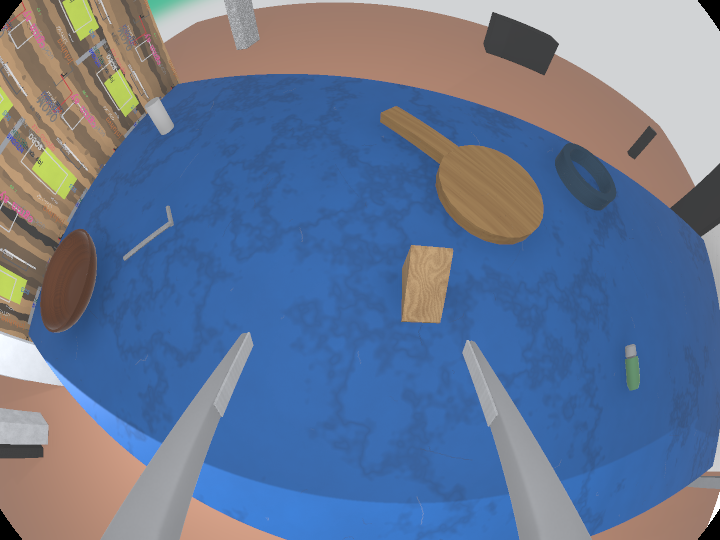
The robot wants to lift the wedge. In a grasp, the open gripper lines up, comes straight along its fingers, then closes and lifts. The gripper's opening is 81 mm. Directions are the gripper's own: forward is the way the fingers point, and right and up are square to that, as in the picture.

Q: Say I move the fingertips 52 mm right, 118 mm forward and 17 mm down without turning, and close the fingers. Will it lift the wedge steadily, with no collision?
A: Yes

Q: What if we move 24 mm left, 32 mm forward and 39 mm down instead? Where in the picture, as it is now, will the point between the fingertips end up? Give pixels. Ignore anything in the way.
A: [313, 354]

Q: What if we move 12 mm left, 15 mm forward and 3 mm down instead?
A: [330, 325]

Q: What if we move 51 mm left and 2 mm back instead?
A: [226, 339]

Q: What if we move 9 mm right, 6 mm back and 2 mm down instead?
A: [382, 363]

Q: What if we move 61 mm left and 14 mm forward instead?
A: [220, 312]

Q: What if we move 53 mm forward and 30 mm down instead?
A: [358, 320]

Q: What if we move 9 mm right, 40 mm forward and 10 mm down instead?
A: [377, 304]

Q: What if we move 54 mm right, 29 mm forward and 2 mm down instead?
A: [470, 307]
